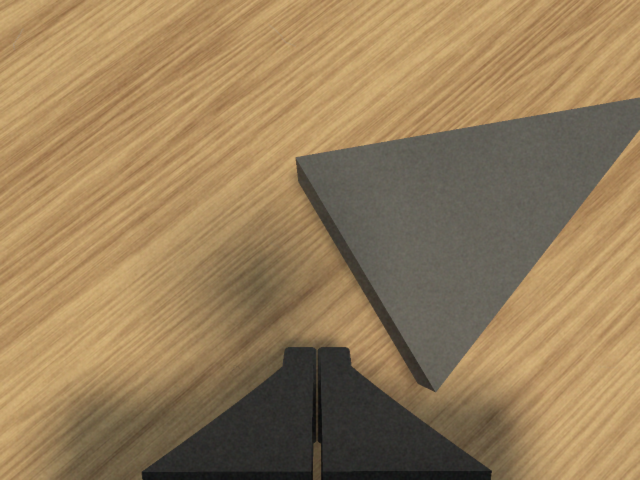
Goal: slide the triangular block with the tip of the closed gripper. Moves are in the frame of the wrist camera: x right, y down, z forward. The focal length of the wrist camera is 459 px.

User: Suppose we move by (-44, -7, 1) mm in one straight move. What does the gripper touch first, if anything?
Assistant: Nothing

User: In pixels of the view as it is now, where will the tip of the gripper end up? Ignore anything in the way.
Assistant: (160, 350)

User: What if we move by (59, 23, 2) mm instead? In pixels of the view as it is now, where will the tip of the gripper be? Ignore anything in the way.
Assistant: (527, 455)

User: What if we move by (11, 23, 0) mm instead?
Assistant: (355, 459)

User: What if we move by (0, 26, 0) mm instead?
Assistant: (317, 470)
